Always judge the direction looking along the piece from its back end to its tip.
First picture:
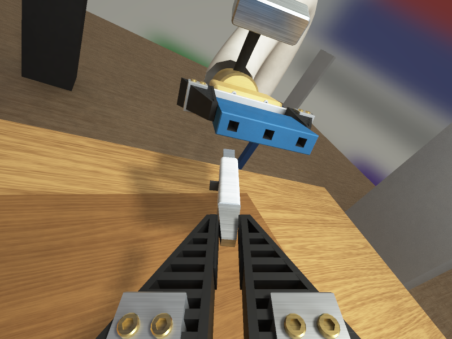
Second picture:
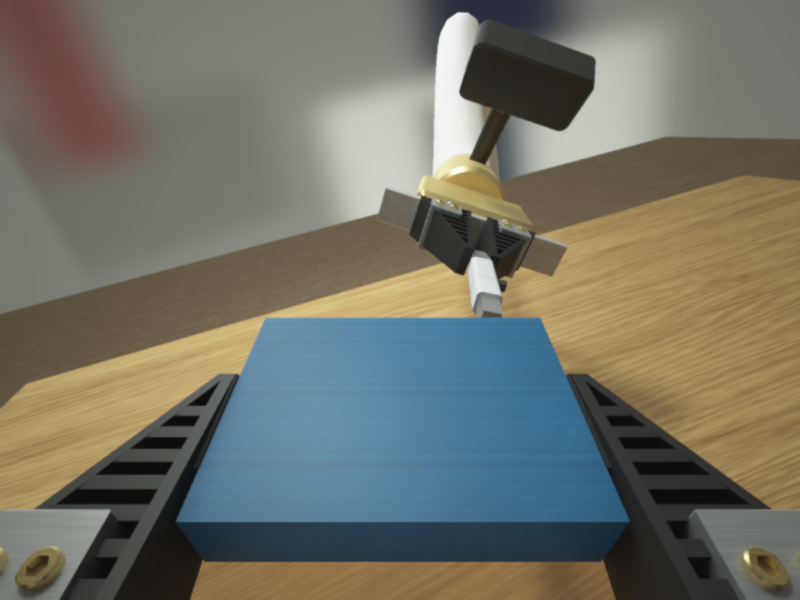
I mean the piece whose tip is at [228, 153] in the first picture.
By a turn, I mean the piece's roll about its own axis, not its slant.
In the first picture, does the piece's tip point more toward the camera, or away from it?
Away
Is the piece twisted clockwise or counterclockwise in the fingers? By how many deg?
7° clockwise
